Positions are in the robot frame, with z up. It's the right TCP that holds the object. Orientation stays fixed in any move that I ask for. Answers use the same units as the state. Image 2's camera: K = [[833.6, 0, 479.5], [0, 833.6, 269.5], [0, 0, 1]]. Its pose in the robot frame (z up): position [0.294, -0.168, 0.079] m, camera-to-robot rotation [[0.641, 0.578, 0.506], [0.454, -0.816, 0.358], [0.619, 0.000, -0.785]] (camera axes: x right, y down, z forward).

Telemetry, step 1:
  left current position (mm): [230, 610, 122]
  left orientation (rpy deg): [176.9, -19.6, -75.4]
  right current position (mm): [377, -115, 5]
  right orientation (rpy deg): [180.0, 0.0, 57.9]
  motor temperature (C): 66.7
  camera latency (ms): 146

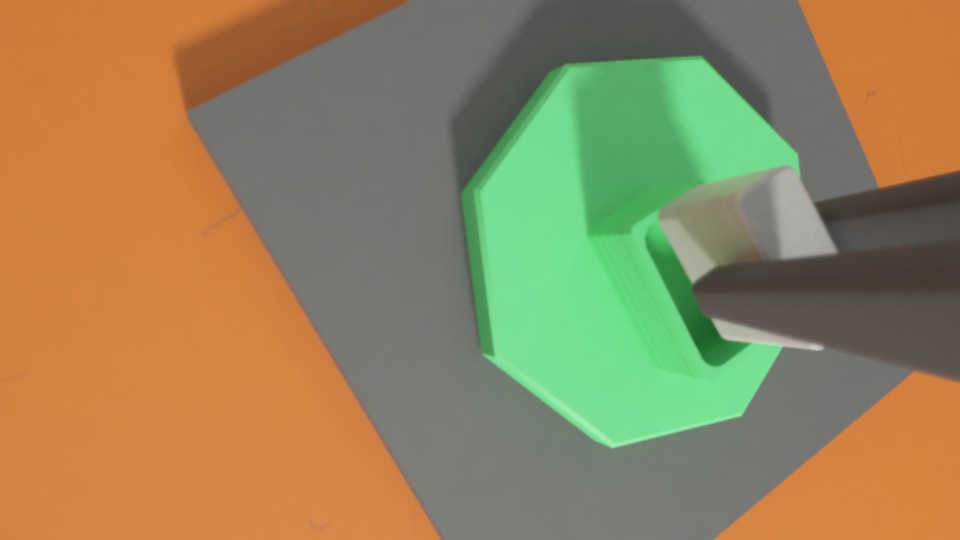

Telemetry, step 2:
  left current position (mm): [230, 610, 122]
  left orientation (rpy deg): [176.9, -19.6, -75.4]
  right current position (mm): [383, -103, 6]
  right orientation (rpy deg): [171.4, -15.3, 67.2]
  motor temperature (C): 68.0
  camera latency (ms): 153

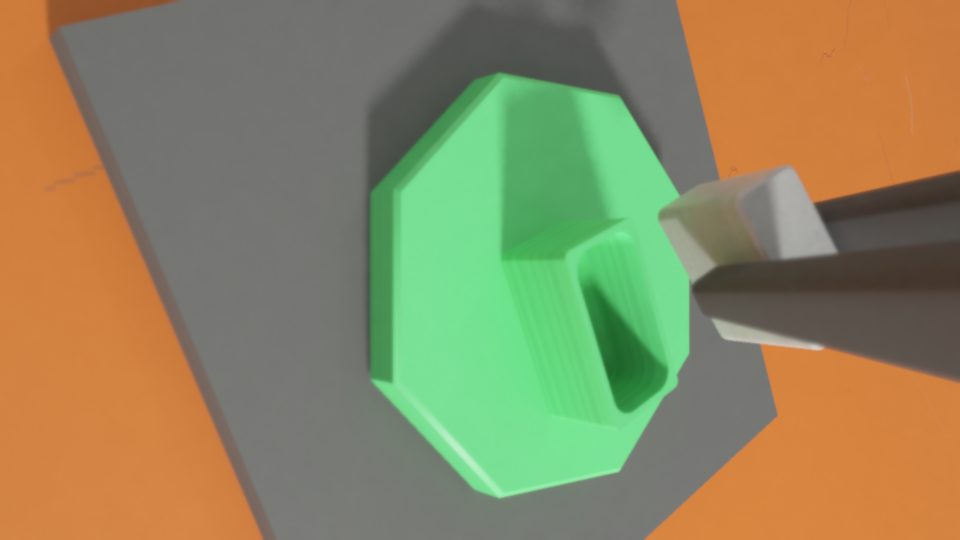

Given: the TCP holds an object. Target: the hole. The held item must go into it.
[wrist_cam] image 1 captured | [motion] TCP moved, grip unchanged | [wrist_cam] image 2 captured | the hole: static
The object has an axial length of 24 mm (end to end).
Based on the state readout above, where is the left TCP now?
[230, 610, 122]

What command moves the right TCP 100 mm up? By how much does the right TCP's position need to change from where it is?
[0, 0, 100]
